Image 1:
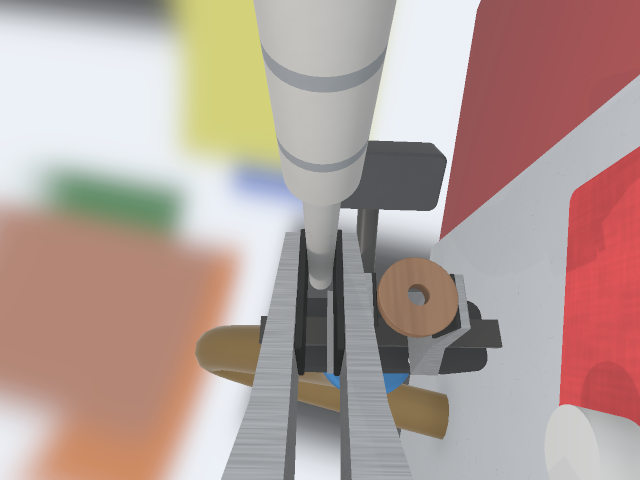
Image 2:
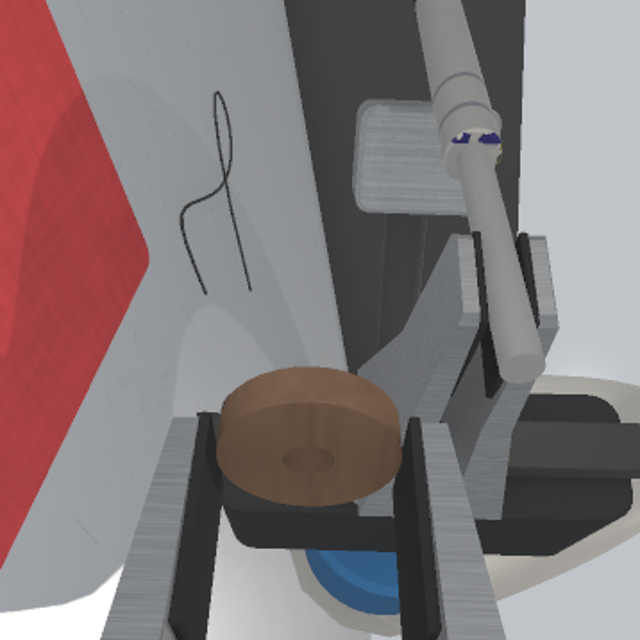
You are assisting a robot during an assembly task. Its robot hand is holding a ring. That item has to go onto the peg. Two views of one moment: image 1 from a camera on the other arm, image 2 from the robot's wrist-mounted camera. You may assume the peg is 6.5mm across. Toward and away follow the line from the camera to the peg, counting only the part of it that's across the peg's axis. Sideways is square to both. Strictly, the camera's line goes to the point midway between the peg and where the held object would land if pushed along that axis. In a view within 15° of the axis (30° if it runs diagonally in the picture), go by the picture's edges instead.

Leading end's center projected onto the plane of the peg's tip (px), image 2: [310, 371]
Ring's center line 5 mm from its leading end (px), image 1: [414, 298]
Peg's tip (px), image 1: [320, 278]
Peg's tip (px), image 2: [522, 369]
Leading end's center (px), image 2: [309, 424]
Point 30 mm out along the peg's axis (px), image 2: [567, 559]
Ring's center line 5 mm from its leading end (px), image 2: [308, 454]
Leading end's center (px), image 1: [418, 294]
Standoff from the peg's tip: 9.8 mm
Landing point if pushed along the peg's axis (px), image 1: [427, 286]
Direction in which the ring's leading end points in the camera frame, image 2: [0.03, -0.81, 0.59]
